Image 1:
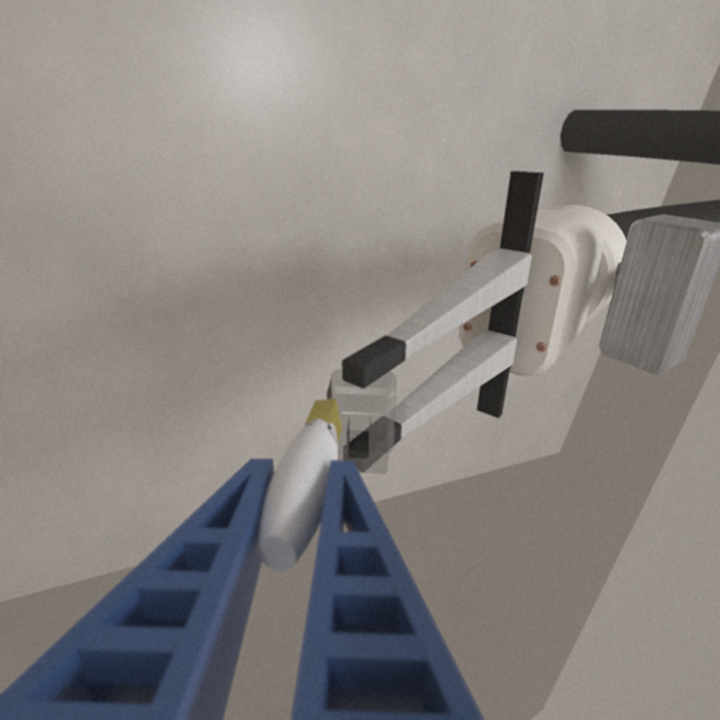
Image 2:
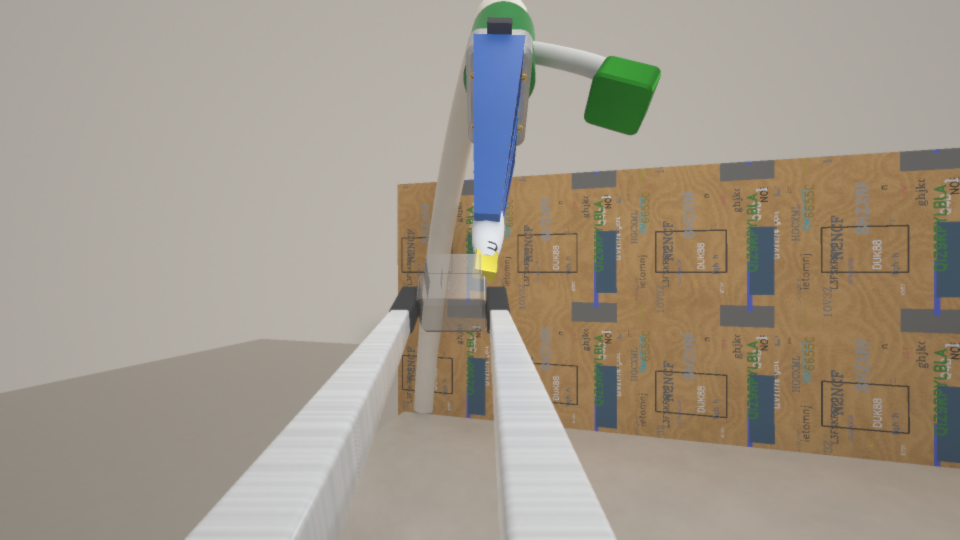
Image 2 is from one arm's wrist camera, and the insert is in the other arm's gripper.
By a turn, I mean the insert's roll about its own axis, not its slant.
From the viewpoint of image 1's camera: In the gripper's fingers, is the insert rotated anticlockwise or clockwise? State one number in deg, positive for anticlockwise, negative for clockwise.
10
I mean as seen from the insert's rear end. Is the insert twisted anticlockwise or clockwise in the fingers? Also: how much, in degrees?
10° anticlockwise
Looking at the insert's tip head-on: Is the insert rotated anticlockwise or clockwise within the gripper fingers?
clockwise
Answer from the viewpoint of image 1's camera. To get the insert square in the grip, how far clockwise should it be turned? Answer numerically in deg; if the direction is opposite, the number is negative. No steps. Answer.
10
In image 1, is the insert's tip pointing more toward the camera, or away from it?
away
